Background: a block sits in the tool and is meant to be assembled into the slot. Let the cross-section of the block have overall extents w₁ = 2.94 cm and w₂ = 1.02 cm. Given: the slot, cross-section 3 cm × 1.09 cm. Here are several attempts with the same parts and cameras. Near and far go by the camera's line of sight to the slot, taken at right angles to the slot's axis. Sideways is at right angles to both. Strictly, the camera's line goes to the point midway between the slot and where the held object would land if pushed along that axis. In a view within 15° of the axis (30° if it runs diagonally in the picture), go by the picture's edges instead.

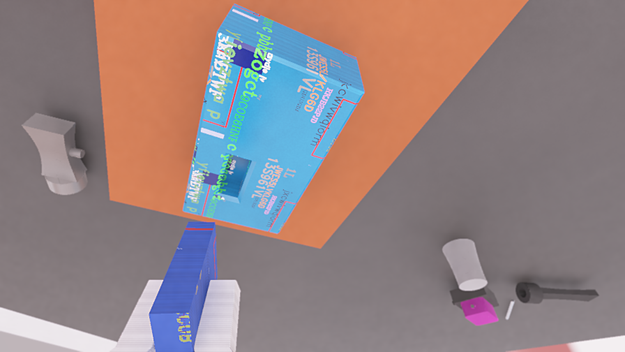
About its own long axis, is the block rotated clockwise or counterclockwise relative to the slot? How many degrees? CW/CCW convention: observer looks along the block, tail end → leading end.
16 deg counterclockwise

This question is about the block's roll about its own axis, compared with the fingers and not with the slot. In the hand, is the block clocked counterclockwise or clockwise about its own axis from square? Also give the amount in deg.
6 deg clockwise

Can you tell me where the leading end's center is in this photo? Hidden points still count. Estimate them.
(203, 250)

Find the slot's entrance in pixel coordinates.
(233, 180)

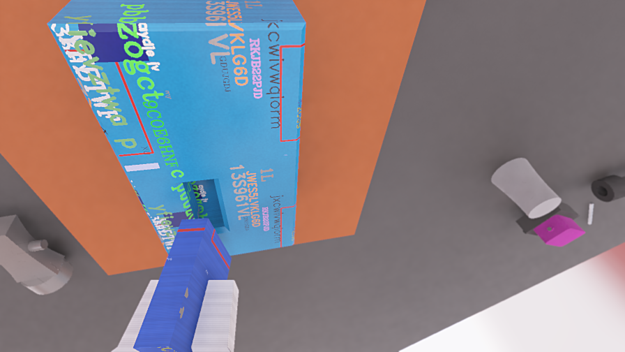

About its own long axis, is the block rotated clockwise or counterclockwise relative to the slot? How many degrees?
10 deg counterclockwise

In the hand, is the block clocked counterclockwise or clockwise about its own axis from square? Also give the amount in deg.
6 deg counterclockwise

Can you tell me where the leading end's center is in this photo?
(208, 240)

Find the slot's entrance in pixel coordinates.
(205, 210)

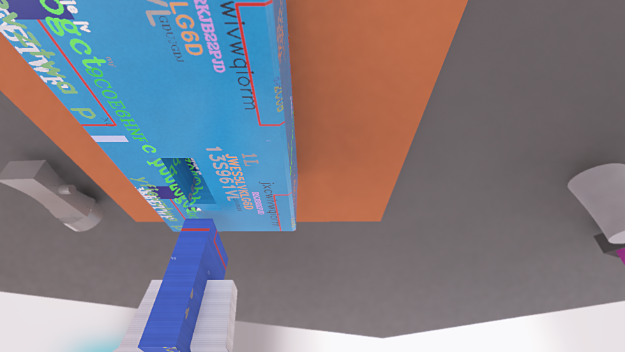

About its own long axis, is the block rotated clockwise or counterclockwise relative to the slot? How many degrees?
0 deg

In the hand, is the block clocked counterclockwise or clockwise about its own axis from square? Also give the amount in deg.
0 deg

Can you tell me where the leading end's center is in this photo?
(208, 240)

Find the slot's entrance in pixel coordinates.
(189, 187)

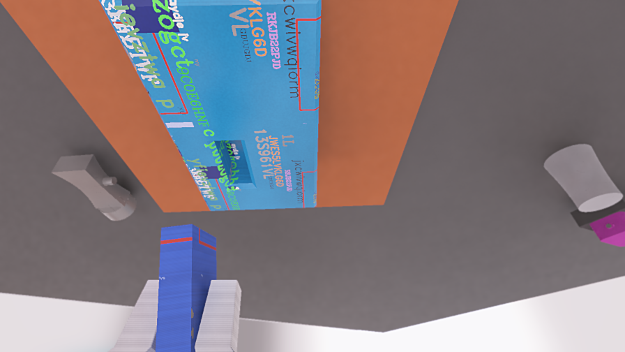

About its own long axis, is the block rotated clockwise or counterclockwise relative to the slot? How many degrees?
0 deg

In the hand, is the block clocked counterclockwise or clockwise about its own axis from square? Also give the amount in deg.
2 deg clockwise

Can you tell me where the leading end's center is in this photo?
(192, 233)

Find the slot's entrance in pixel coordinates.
(234, 167)

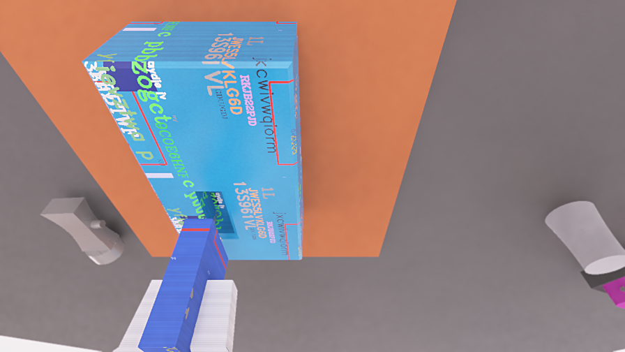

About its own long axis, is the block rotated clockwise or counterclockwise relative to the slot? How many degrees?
0 deg

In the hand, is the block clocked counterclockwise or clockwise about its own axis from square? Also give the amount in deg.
0 deg

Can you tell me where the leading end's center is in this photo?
(208, 240)

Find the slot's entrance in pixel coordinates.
(215, 217)

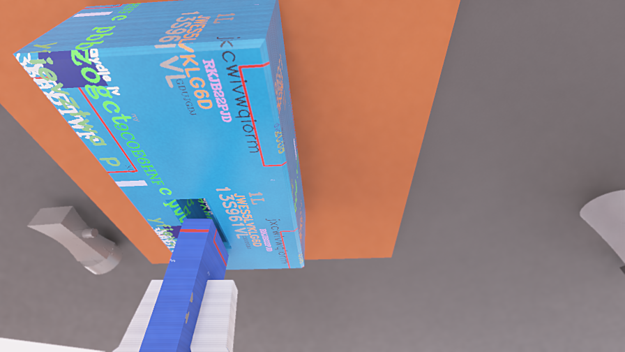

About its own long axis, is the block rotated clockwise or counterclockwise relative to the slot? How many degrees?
3 deg clockwise

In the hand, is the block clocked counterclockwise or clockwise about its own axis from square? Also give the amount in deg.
0 deg

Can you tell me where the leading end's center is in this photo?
(208, 238)

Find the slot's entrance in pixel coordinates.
(201, 226)

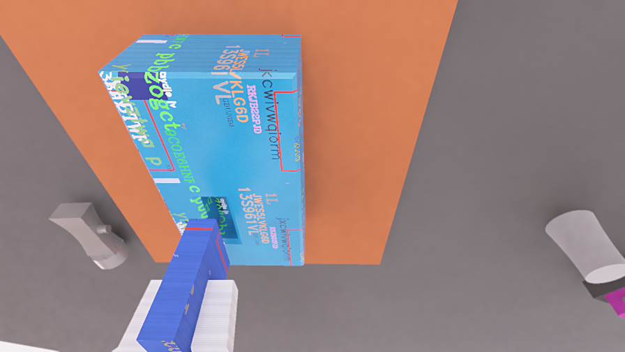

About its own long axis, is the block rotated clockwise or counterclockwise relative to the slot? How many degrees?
0 deg

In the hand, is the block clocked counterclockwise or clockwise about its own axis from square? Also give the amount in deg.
0 deg

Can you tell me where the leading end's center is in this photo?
(211, 242)

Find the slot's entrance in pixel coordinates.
(219, 222)

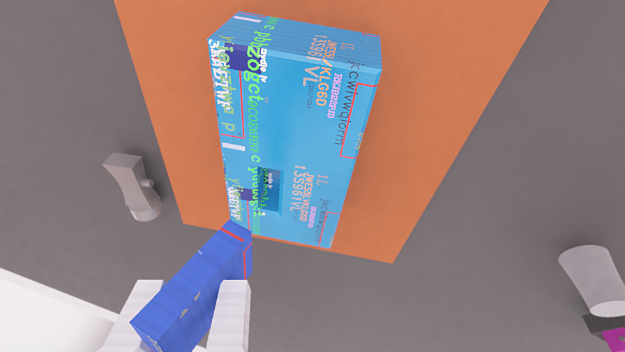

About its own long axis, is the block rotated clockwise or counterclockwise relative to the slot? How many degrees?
0 deg

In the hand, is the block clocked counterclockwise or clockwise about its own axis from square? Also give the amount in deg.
8 deg clockwise

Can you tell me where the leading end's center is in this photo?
(241, 247)

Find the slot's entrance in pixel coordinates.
(267, 193)
